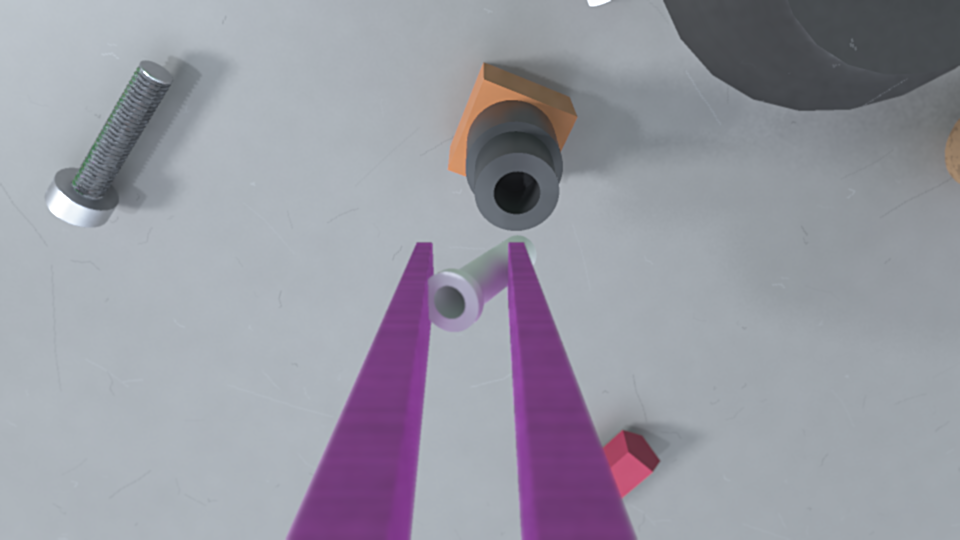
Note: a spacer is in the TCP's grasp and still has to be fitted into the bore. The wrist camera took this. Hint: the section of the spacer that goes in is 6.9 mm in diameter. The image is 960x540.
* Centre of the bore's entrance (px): [516, 193]
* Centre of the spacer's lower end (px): [518, 253]
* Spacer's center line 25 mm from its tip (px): [461, 294]
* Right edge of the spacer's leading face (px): [536, 253]
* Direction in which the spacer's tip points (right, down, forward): [0.40, -0.27, 0.88]
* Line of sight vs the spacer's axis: 25 degrees
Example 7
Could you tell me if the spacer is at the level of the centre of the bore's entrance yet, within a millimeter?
No
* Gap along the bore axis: 12.7 mm
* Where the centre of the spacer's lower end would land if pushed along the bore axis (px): [515, 222]
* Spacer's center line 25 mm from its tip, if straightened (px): [526, 332]
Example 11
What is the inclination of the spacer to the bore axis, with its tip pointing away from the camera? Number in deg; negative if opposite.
16
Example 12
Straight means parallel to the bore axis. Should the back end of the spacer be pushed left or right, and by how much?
Right, 22°
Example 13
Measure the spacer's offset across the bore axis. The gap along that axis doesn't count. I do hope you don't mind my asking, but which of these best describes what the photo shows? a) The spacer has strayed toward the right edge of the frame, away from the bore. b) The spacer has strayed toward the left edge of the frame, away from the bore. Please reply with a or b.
b
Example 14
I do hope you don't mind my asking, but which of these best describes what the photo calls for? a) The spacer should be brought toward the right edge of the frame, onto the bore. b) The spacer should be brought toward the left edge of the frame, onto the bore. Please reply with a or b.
a
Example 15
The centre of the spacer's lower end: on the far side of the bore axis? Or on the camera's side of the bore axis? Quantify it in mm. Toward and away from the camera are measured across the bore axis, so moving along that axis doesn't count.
Far side, 6.4 mm
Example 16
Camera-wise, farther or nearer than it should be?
Farther
